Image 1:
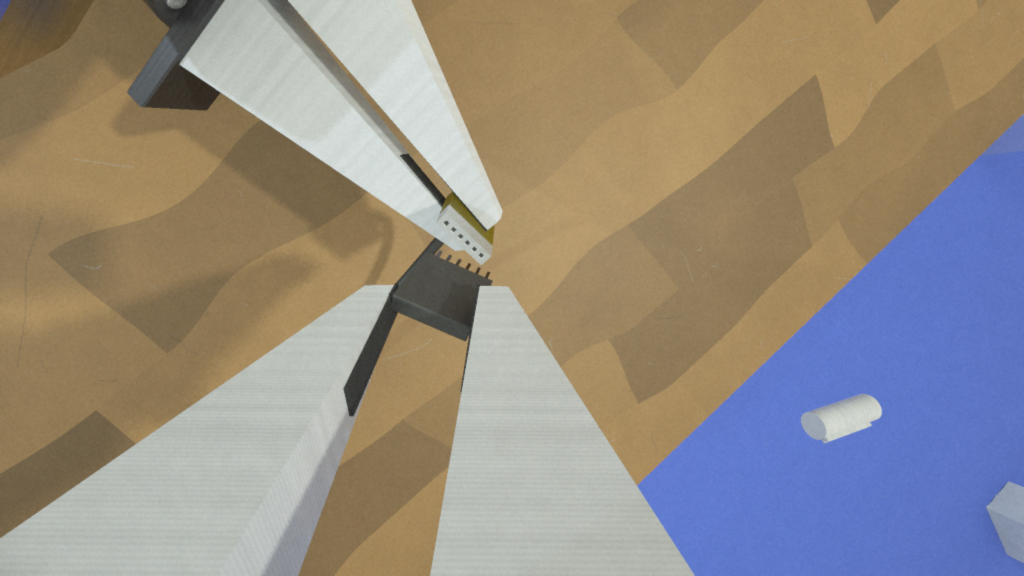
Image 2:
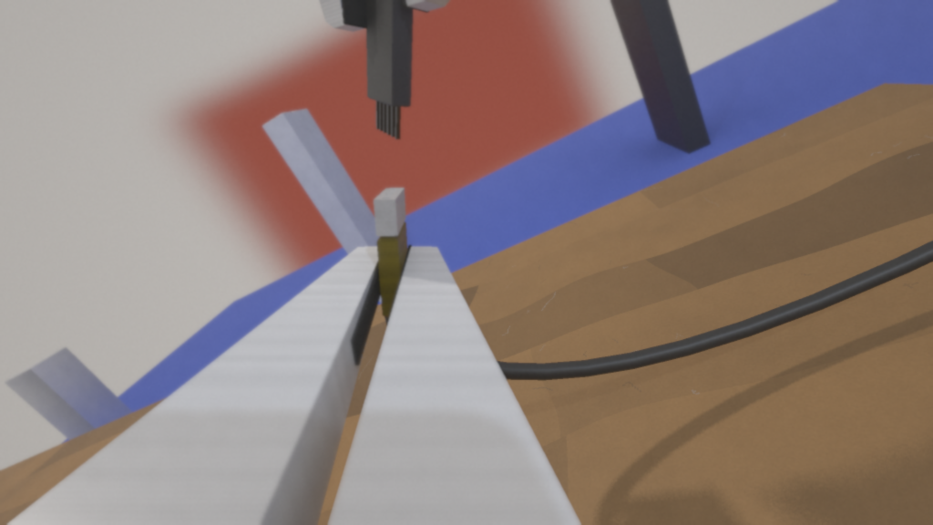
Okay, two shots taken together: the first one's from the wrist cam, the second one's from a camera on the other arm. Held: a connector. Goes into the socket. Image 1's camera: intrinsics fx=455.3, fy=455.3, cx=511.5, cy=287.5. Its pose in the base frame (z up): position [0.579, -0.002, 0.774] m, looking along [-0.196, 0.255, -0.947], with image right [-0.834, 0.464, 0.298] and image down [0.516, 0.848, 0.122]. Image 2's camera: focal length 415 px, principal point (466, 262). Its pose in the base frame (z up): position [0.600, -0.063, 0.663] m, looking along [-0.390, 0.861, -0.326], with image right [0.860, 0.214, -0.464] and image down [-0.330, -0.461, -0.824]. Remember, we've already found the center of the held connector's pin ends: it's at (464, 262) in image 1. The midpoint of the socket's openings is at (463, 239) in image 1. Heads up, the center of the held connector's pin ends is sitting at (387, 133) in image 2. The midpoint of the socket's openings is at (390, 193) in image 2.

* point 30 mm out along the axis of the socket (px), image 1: (449, 295)
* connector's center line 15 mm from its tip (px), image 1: (447, 289)
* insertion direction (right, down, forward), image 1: [0.00, -0.48, 0.88]
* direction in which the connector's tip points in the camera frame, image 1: [0.15, -0.44, 0.88]
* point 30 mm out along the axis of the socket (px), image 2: (379, 25)
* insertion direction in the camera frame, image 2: [0.01, 0.95, 0.30]
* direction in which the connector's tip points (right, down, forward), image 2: [-0.08, 0.91, 0.41]
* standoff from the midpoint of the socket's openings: 11.4 mm
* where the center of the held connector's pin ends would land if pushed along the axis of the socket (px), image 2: (391, 192)
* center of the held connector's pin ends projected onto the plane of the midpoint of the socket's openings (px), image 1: (468, 244)
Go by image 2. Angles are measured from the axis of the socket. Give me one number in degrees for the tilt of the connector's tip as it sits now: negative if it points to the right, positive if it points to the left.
+3.9°
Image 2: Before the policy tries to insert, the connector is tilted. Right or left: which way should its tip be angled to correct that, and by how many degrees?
Right, 3.9 degrees
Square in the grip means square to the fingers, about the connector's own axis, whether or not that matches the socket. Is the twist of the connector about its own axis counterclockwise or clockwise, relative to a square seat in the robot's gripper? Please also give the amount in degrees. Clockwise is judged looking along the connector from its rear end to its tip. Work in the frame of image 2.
21.8 deg clockwise
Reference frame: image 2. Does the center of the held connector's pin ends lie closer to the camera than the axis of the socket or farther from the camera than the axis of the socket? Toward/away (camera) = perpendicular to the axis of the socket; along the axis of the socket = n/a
farther
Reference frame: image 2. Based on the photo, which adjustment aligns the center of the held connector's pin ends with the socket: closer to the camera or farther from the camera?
closer
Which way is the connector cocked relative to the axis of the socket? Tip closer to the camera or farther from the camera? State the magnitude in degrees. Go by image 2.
7.9 deg farther
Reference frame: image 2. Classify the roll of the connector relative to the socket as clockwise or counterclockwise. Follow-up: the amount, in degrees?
24.6 deg counterclockwise
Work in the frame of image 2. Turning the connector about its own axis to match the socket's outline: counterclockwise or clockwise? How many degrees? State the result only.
24.6 deg clockwise
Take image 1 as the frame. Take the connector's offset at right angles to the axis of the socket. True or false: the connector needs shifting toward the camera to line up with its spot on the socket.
True
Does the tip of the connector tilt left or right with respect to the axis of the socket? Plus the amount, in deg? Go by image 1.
8.8 deg right
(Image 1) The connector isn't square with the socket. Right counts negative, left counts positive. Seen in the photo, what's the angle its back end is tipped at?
8.8°
